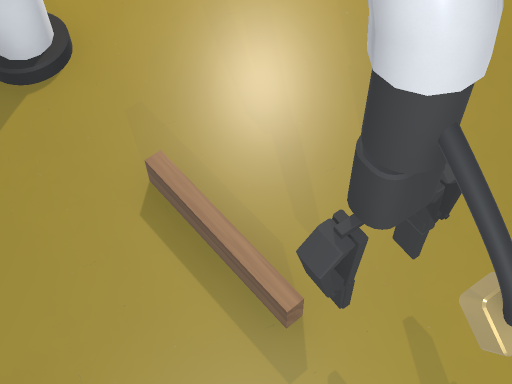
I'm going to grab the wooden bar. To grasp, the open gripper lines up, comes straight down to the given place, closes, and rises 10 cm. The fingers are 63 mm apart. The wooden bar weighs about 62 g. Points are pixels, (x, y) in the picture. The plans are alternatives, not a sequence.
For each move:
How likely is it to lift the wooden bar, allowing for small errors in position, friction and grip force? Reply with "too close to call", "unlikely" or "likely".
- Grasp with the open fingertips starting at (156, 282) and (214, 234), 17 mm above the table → unlikely
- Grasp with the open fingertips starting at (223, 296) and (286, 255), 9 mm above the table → likely
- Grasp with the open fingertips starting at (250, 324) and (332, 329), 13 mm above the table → unlikely
